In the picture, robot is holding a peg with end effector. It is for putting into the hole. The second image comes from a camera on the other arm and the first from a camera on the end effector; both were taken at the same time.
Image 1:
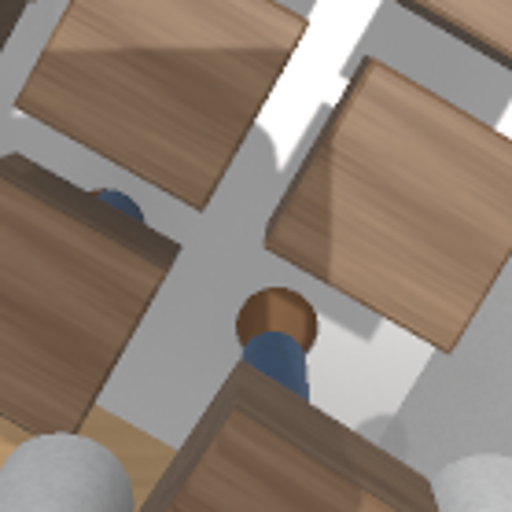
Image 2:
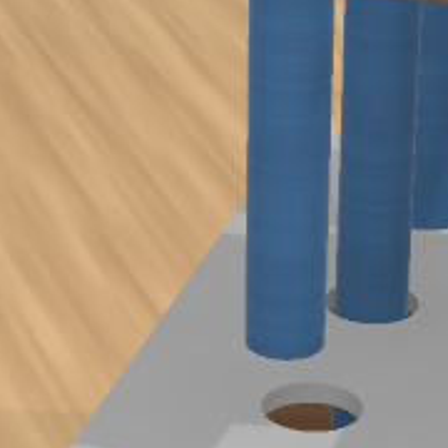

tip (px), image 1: (273, 363)
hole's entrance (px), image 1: (276, 327)
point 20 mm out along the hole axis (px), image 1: (274, 361)
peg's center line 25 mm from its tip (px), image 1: (273, 416)
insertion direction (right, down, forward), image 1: [0.08, -0.21, 0.98]
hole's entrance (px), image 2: (312, 406)
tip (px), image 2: (284, 340)
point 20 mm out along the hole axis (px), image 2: (317, 230)
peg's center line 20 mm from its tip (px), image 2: (288, 160)
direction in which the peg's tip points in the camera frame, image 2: [-0.10, 0.84, 0.53]
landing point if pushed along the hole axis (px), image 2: (283, 408)
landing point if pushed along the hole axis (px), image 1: (274, 350)

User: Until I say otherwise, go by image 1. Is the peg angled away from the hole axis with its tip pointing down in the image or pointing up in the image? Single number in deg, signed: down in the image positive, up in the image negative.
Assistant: 0

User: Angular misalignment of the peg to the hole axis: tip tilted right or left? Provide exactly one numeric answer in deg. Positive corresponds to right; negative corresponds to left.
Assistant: -1

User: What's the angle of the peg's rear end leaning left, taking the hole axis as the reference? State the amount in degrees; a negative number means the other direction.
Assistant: -1

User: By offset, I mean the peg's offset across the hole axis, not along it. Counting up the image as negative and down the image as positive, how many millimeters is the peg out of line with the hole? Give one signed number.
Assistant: +2.9 mm

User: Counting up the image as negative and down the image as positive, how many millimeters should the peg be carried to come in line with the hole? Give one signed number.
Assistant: -2.9 mm
